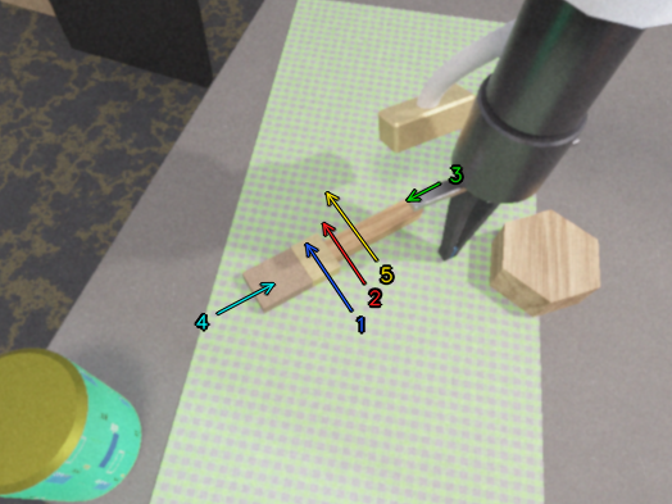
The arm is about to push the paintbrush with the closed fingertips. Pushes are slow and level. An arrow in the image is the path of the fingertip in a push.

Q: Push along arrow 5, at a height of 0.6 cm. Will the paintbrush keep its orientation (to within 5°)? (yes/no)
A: no

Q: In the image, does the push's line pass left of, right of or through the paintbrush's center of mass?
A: Right of it

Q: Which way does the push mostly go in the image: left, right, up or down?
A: up
